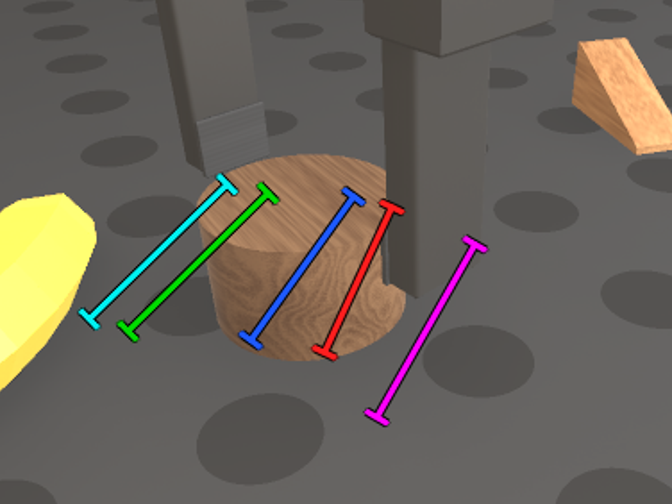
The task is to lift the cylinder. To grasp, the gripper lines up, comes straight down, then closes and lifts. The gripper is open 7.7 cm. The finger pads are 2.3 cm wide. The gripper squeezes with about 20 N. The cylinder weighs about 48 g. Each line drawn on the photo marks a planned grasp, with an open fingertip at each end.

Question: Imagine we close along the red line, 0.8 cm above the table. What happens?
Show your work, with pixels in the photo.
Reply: Open fingertips: (324, 352) and (391, 207)
Way in: clear.
The fingers overlap it by 2.5 cm from their tips.
Width at the pads: 5.4 cm
Once gripped, the pads press on it about 10° from head-on.
Weight: about 48 g
Center of mass: (307, 251), 1.5 cm horizontally from the middle of where it's gripped
The pads can hold that.
Answer: It's held firmly, and lifts cleanly.
